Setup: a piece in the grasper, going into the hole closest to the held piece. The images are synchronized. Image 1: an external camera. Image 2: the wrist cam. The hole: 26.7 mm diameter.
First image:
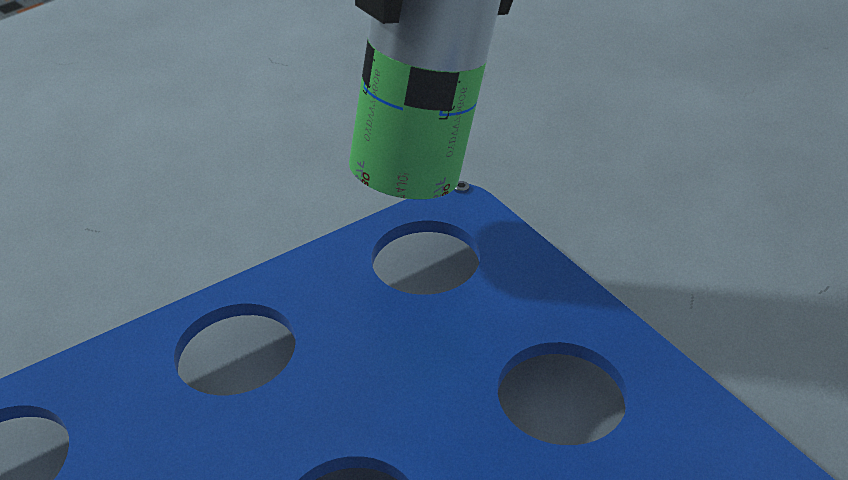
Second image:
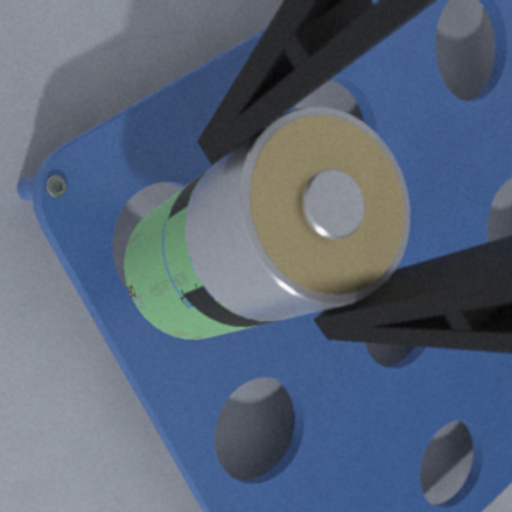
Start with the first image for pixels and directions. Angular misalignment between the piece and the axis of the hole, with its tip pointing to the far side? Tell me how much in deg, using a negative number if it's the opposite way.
-8
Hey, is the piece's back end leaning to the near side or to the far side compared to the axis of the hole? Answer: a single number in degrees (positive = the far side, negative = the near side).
8
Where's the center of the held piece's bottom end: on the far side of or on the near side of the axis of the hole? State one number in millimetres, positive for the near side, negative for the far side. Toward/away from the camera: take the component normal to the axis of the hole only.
-7
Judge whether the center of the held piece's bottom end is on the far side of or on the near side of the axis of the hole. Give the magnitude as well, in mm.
Far side, 7 mm
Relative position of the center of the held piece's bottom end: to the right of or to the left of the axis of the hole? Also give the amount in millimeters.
Left, 4 mm
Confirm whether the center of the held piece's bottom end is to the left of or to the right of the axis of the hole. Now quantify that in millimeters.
Left, 4 mm
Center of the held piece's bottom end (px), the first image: (403, 171)
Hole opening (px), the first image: (425, 255)
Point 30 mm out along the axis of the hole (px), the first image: (421, 156)
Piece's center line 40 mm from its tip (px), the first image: (435, 5)
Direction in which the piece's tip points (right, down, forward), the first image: [-0.18, 0.82, 0.54]
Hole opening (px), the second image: (169, 246)
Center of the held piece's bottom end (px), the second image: (190, 271)
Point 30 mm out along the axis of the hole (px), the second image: (248, 251)
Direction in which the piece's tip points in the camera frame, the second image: [-0.40, 0.00, 0.92]
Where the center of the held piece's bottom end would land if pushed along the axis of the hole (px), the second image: (140, 265)
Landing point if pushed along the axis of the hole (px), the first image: (408, 238)
